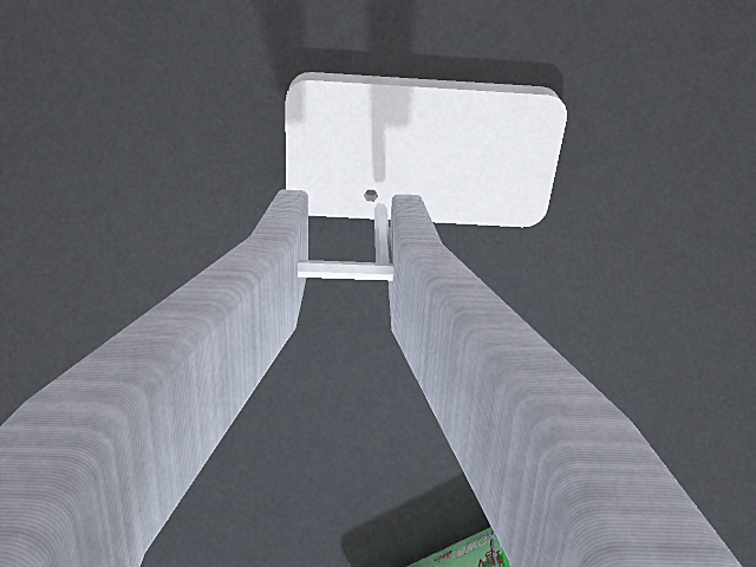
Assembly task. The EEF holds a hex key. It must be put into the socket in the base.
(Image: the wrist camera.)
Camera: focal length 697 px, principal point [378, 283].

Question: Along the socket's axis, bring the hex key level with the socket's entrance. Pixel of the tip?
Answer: [380, 197]

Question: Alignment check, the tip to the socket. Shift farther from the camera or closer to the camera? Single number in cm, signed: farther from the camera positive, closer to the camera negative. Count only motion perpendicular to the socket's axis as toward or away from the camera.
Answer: -0.06

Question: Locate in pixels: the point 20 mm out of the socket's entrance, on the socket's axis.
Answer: [370, 230]

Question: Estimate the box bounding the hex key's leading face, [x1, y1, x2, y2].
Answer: [374, 203, 386, 214]

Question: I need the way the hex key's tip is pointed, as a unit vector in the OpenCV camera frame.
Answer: [-0.01, -0.35, 0.93]

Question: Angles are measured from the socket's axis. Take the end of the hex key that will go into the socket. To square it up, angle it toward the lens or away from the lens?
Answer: Toward the lens

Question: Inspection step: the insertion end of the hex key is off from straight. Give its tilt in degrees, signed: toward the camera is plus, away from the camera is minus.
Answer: -11°

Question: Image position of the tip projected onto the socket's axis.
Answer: [370, 206]

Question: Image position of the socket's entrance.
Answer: [370, 195]

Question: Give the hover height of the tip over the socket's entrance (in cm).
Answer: 0.68 cm

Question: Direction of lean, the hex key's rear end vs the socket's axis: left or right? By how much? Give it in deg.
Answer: 0°
